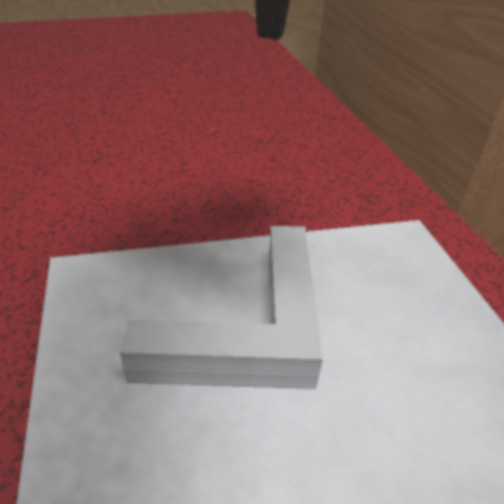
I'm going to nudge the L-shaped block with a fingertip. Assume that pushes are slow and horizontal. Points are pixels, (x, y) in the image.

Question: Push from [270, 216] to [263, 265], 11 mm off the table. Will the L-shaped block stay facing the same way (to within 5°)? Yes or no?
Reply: Yes
